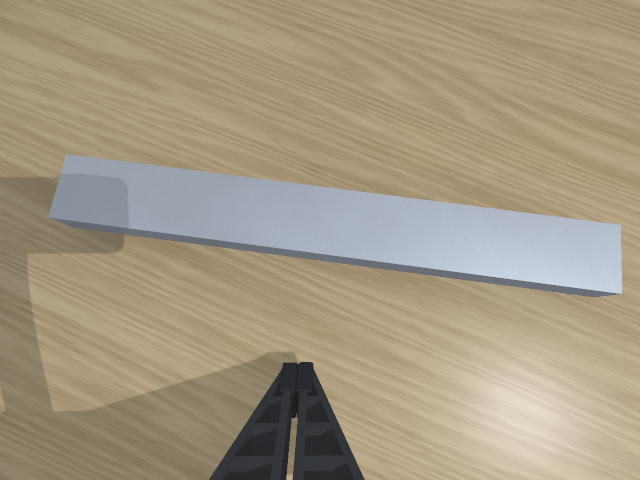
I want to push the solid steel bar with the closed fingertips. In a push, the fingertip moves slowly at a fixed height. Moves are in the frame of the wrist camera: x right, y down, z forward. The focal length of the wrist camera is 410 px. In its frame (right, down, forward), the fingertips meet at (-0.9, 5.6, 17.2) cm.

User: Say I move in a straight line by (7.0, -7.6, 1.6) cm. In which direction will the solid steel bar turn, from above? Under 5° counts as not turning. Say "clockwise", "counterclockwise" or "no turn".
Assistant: counterclockwise

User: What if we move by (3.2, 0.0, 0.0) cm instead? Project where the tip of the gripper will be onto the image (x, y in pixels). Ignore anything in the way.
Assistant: (376, 374)

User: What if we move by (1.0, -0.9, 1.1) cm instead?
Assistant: (322, 346)

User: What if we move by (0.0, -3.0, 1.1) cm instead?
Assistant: (299, 300)

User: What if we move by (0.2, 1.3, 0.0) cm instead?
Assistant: (303, 406)

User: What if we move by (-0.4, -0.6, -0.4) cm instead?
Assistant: (288, 362)

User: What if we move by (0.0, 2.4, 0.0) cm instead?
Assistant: (298, 432)

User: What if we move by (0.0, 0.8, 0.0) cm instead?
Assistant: (298, 394)
